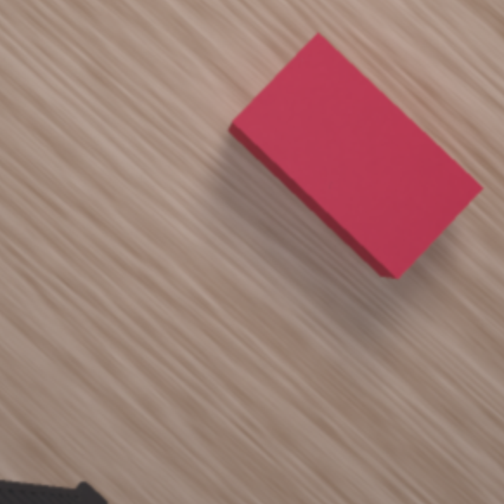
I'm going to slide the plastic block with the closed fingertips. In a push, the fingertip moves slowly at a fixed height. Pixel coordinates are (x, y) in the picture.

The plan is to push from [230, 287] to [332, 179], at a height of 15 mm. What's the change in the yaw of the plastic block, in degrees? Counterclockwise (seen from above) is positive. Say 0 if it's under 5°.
0
